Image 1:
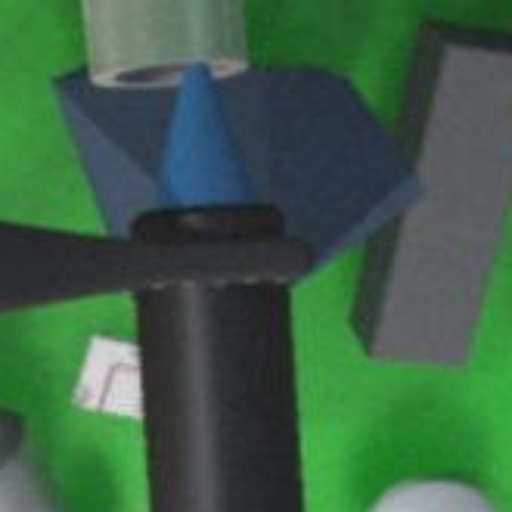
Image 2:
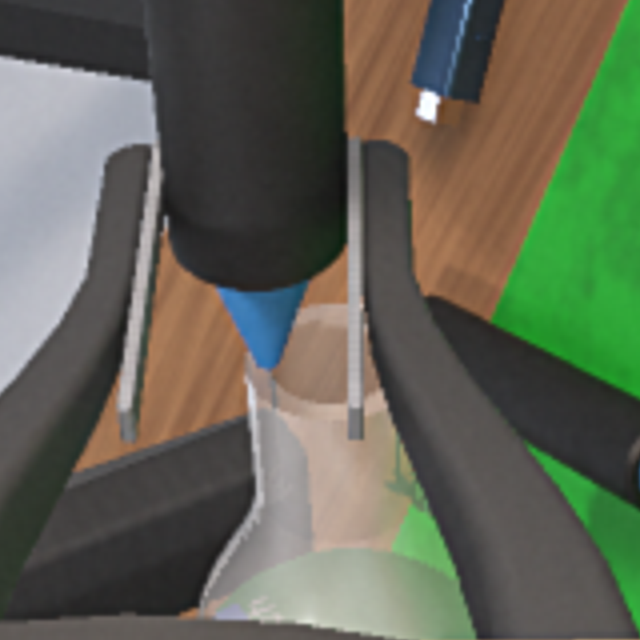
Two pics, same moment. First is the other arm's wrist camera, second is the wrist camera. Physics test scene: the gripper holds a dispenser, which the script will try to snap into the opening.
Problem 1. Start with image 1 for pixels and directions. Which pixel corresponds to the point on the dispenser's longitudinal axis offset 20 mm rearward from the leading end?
(210, 256)
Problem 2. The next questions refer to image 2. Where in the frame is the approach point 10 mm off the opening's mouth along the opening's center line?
(329, 278)
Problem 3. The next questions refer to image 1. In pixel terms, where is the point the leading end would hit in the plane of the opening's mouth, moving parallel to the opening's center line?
(196, 62)
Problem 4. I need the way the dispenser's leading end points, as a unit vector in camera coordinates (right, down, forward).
[-0.07, -1.00, -0.03]
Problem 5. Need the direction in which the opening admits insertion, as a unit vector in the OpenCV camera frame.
[-0.11, -0.99, -0.04]
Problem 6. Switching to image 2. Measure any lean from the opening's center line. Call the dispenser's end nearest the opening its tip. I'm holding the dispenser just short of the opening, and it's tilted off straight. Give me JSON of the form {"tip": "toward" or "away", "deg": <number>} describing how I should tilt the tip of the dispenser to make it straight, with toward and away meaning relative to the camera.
{"tip": "toward", "deg": 2}
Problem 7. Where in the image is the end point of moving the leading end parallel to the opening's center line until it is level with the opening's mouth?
(268, 362)
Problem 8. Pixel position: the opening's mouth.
(333, 360)
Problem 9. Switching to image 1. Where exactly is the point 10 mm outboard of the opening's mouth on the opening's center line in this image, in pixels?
(179, 166)
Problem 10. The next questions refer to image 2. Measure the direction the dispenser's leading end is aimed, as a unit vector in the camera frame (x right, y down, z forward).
[0.04, 0.79, 0.61]
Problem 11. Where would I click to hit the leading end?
(268, 361)
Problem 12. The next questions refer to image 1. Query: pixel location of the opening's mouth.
(169, 73)
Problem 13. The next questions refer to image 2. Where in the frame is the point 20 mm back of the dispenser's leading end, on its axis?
(256, 198)
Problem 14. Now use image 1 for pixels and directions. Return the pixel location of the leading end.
(197, 64)
